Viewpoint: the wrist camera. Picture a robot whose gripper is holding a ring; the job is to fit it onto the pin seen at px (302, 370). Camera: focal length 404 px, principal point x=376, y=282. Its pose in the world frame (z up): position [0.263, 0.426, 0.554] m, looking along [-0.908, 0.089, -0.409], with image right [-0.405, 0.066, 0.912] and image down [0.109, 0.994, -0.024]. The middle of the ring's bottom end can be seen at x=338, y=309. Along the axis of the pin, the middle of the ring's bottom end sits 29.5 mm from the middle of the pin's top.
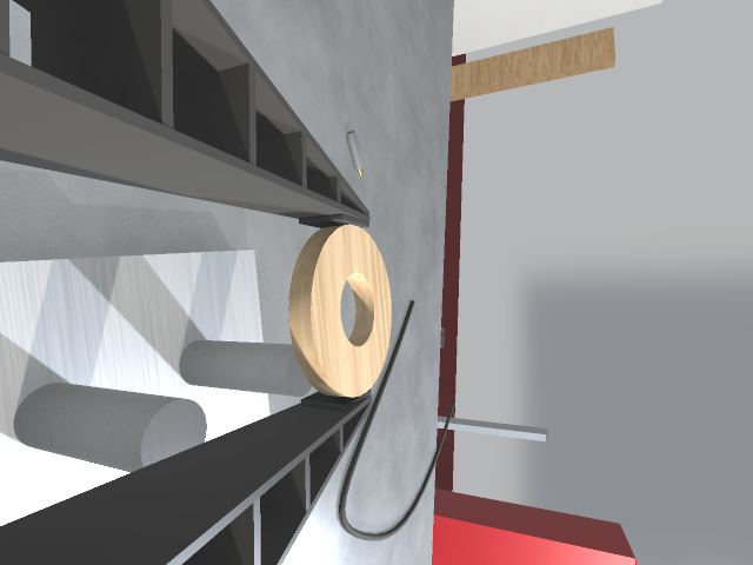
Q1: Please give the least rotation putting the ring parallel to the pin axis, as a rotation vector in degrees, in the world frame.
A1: [-2, 0, 0]

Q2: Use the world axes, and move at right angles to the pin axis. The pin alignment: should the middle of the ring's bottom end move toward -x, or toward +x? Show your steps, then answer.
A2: Move toward the bottom of the picture ≈ 23.0 mm, along [0.27, 0.96, 0.00]
Move further from the camera ≈ 24.5 mm, along [-0.96, 0.27, 0.00]
x: 23.0 × 0.27 + 24.5 × -0.96 = -17.3 mm
Answer: -x

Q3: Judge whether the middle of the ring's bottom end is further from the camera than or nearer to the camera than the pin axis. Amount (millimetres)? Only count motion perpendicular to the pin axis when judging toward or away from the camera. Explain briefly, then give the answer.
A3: Leading end at x=338, y=309, pin at x=302, y=370
Gap along the axis ≈ 29.5 mm
Pushed straight on, it lands at x=269, y=309
Its miss has a component of 37.8 px nearer to the camera
Scale that way ≈ 1.55 px/mm
Offset = 37.8 / 1.55 = 24.4 mm
Answer: Nearer, 24.4 mm

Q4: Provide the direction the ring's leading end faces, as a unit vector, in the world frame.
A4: [-0.01, 0.03, -1.00]

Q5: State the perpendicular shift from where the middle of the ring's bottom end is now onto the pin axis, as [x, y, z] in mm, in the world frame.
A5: [-17.5, 28.6, 0.0]

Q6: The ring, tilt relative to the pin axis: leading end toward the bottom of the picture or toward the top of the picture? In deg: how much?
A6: Down, 1 deg

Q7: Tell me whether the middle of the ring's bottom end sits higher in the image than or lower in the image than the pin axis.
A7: Higher

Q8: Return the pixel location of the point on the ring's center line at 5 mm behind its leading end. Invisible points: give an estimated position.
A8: x=351, y=309

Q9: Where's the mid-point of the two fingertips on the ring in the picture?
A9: x=349, y=308

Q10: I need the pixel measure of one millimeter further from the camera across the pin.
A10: 1.4

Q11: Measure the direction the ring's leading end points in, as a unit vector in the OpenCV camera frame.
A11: [-0.91, 0.05, 0.42]

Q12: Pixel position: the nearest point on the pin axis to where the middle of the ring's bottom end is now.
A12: x=366, y=375
